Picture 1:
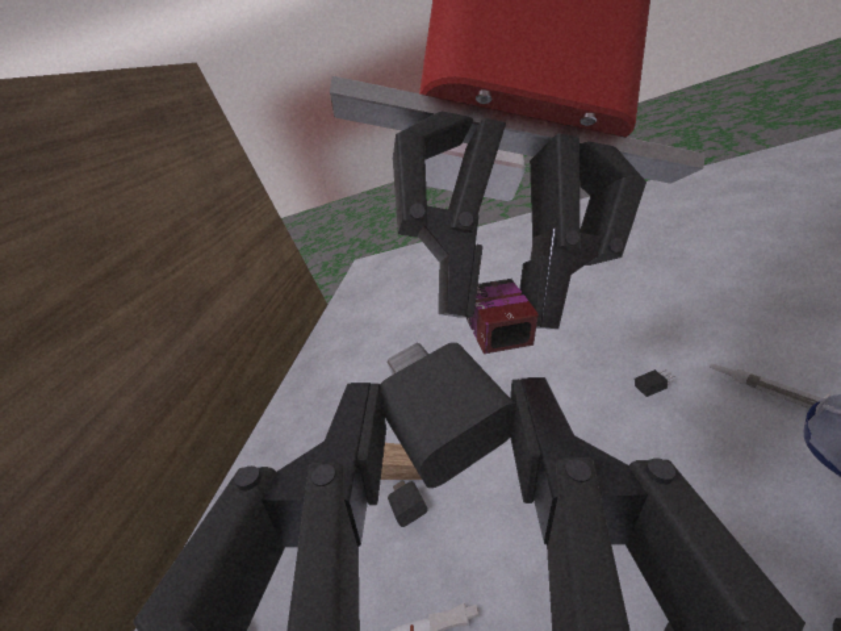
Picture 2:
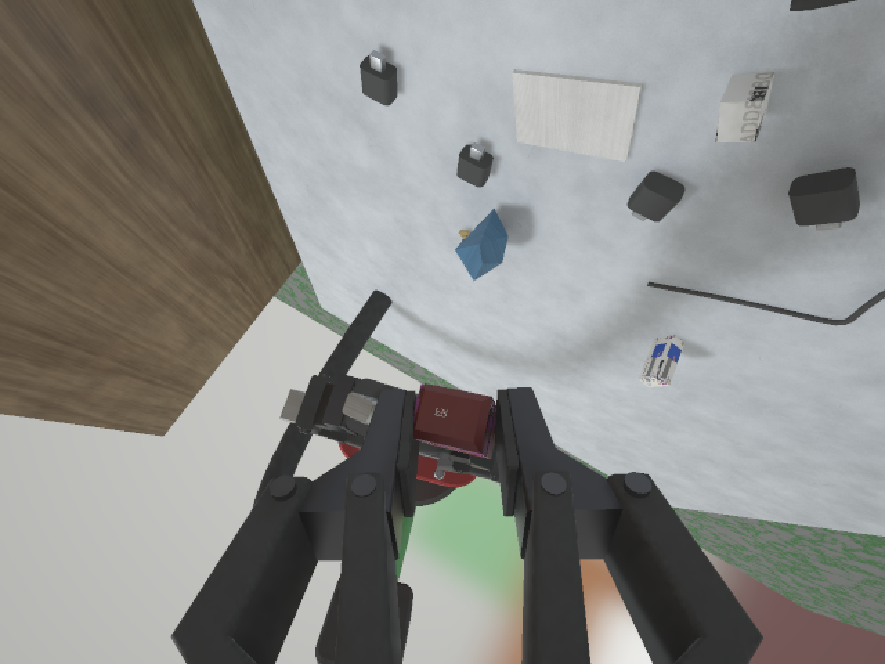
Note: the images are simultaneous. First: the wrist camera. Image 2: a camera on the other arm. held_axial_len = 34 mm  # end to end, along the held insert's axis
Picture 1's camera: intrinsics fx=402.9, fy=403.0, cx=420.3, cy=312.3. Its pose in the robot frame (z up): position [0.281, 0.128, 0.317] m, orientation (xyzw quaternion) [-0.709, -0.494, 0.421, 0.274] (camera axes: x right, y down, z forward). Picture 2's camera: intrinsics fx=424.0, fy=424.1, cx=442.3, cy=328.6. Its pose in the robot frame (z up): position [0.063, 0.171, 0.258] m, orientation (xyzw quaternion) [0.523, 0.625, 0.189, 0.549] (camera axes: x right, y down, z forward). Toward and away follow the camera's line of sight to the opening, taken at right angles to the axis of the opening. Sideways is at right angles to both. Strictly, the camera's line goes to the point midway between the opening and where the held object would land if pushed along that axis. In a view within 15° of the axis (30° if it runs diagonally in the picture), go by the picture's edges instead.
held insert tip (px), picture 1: (404, 357)
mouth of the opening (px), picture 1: (510, 335)
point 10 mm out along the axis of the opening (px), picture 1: (523, 356)
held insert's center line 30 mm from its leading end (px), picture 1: (462, 433)
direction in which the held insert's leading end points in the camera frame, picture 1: [-0.50, -0.55, 0.67]
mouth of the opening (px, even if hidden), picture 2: (465, 428)
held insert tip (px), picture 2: (357, 407)
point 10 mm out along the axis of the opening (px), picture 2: (470, 432)
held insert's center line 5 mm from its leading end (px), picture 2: (368, 409)
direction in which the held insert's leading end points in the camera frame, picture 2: [-0.51, -0.30, -0.81]
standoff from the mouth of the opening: 2.0 mm
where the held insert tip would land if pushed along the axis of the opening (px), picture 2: (354, 406)
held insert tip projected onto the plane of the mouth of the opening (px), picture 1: (403, 352)
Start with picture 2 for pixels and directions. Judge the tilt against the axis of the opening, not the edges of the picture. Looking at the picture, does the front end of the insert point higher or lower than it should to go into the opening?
lower
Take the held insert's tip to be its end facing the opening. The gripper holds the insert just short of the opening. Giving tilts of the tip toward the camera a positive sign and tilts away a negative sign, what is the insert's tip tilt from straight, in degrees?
-17°
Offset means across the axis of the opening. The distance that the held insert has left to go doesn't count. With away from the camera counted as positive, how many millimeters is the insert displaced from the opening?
32.8 mm
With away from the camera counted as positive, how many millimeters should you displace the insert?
-32.8 mm
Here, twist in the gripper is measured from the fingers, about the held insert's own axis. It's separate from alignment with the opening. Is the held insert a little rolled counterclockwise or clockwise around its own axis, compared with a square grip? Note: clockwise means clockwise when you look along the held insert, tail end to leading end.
counterclockwise
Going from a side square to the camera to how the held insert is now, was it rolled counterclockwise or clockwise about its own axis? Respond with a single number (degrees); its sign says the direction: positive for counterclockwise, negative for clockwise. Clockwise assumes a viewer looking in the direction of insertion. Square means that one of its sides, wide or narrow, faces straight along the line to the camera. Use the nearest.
8
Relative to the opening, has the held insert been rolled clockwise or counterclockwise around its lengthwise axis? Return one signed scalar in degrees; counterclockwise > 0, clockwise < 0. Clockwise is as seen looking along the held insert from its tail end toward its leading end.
9
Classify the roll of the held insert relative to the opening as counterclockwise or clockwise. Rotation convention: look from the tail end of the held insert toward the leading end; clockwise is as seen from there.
counterclockwise
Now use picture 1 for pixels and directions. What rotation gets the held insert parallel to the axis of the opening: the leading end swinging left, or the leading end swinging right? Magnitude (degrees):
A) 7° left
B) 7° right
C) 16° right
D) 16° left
C
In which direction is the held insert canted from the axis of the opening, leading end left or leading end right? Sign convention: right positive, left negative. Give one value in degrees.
-16
